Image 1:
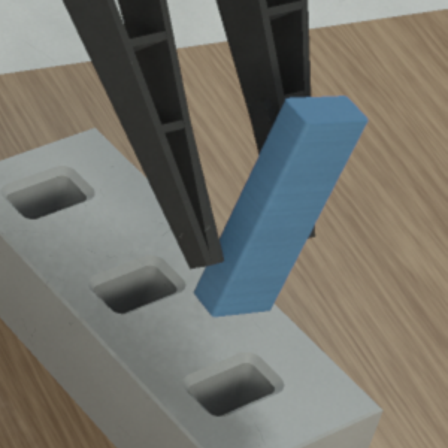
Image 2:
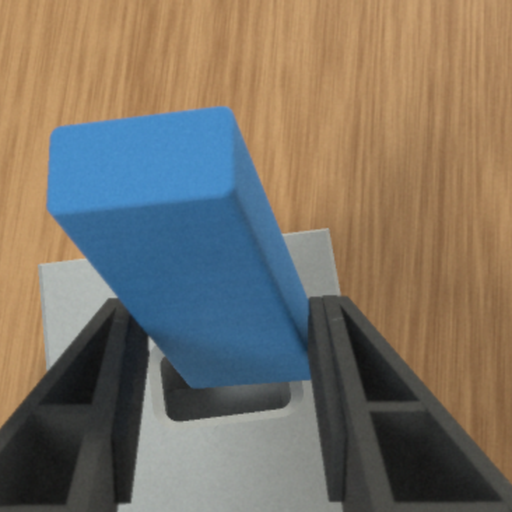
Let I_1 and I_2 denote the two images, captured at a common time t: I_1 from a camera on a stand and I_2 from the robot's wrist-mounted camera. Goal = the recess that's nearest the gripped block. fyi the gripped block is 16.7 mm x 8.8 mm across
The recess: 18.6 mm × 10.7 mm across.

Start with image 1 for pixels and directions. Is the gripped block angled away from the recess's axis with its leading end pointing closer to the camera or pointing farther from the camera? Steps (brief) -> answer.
If it were straight, the gripped block would be seen about 48° from end-on
It's seen about 57° from end-on
Its rear end leans 57 - 48 = 9° farther from the camera, so its leading end points closer to the camera
Answer: Closer

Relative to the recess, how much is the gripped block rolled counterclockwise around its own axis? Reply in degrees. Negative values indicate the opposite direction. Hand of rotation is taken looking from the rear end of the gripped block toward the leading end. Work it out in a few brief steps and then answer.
Across its leading end, its midline runs from (221, 288) to (242, 315)
Matched to the recess, that would run from (219, 288) to (244, 314)
So it's rolled about 7° clockwise
Answer: -7

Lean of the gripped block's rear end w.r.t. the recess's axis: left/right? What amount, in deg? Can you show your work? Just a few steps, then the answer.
Leading end at (231, 301)
50 mm back along its center line: (324, 114)
If it were straight, that would be at (284, 121)
The difference has a component of 37.3 px right
At about 5.04 px/mm, that's 37.3 / 5.04 = 7.4 mm
Its rear end leans asin(7.4 / 50) = 9° that way, so its leading end points left
Answer: 9 deg right

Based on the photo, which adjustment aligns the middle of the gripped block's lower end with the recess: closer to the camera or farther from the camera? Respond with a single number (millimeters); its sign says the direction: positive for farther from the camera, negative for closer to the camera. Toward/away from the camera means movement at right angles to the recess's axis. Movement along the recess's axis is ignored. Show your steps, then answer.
Image 1: leading end at (231, 301), recess at (233, 383)
Image 2: leading end at (252, 351), recess at (225, 377)
Let g be the gap along the axis, d the offset away from image 1's camera, and s the offset to the right in image 1
s ≈ -5.5 mm
In image 1 it looks 17.0 mm out along the axis: 0.72 g + 0.69 d + 0.01 s = 17.0
In image 2 it looks 3.1 mm out along the axis: 0.31 g - 0.69 d + 0.66 s = 3.1
Solving: g = 23.1 mm, d = 0.6 mm
Answer: -0.6

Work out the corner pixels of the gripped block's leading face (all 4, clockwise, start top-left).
(191, 291), (250, 285), (272, 311), (212, 318)

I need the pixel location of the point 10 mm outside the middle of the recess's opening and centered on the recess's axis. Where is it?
(243, 352)

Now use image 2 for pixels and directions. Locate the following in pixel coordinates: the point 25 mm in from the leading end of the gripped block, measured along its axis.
(207, 276)

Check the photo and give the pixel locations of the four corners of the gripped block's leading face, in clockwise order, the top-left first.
(188, 324), (316, 313), (318, 380), (188, 389)

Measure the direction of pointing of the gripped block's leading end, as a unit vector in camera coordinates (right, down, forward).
[0.22, 0.33, 0.92]

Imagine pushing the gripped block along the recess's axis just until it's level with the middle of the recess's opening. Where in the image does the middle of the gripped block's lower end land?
(249, 404)

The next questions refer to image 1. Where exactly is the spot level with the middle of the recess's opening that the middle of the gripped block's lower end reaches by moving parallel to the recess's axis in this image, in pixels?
(210, 375)
